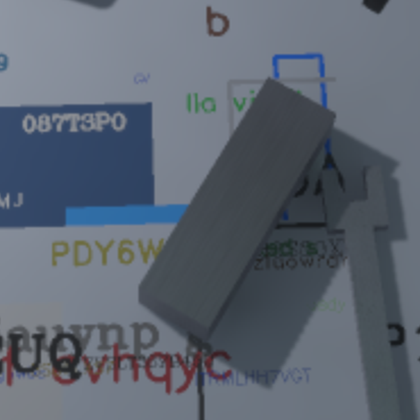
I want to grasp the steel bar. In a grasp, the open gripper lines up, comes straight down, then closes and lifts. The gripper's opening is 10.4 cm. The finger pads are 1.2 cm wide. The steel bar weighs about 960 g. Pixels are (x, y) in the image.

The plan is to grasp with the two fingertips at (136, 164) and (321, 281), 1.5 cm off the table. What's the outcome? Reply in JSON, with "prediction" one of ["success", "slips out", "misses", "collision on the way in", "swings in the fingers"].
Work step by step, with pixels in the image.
Way in: clear.
The fingers overlap it by 1.2 cm from their tips.
Width at the pads: 3.7 cm
Once gripped, the pads press on it head-on.
Weight: about 960 g
Center of mass: (238, 207), 0.9 cm horizontally from the middle of where it's gripped
The pads can hold that.
Answer: {"prediction": "success"}
